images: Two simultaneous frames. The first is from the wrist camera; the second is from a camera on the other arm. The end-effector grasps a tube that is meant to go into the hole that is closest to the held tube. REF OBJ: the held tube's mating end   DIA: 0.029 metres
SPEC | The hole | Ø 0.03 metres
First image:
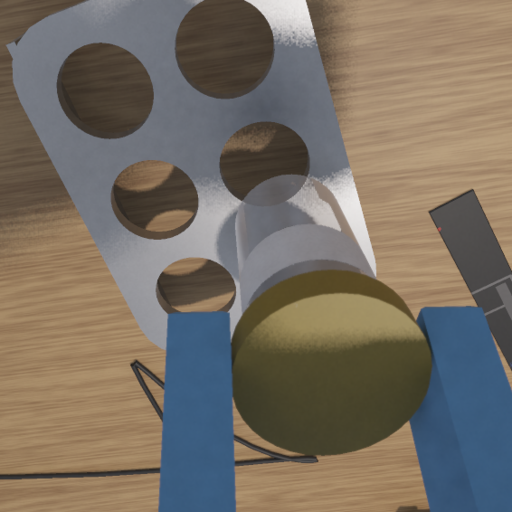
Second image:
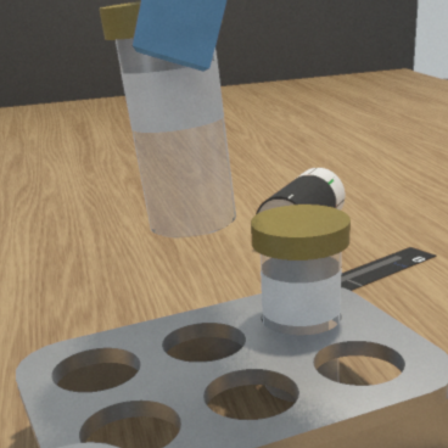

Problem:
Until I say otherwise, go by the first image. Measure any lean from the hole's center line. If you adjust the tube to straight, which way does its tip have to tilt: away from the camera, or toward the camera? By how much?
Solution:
Toward the camera, 4 degrees
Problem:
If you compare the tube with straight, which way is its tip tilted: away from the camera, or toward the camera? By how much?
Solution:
Away from the camera, 4 degrees
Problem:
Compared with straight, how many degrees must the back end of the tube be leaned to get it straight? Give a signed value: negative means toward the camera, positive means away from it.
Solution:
+4°
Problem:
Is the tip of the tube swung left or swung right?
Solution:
It's swung left.
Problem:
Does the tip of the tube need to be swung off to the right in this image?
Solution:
Yes.
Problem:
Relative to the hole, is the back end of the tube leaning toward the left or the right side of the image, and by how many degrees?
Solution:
Toward the right side, 2 degrees
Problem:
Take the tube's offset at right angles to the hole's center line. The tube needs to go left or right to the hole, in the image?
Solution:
Left
